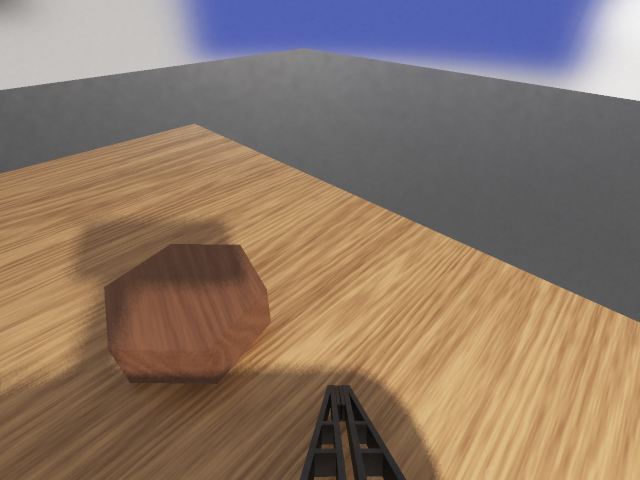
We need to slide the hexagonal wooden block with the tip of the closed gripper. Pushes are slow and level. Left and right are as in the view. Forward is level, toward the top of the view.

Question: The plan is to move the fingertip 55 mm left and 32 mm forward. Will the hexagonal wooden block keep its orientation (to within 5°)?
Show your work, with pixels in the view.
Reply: The push goes from [338, 392] to [227, 329].
In the view, it goes mostly left.
The center of mass is at [191, 305]. Projected to the push's height, it's at [193, 310].
The push's line passes through the center of mass.
Pushing left, through the center of mass, slides it with almost no turn.
Answer: Yes
